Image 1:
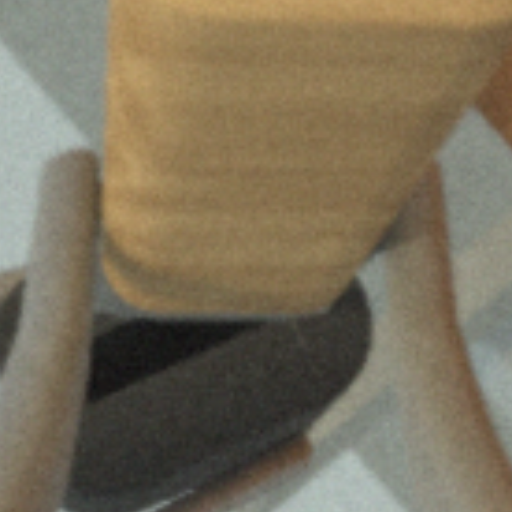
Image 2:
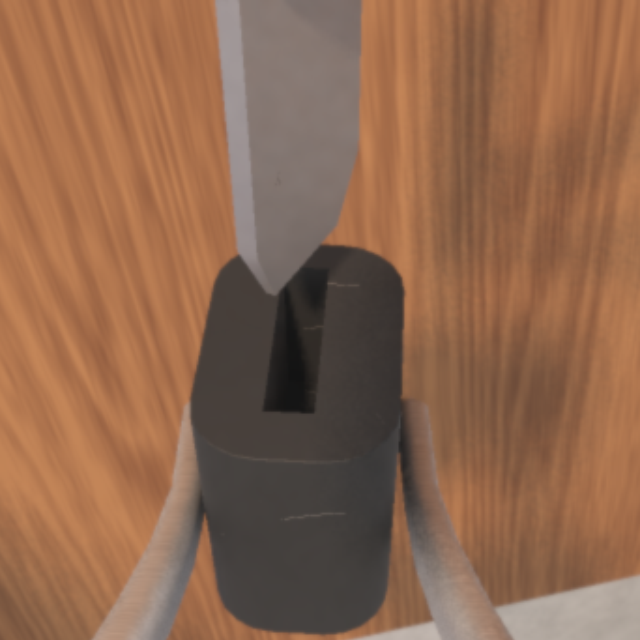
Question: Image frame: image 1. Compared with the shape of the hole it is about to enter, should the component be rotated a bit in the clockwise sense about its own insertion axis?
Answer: No
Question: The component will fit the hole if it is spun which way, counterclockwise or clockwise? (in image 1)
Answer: counterclockwise
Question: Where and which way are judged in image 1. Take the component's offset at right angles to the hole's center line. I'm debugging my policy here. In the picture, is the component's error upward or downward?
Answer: Downward
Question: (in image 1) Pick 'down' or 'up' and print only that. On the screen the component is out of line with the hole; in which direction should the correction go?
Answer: up
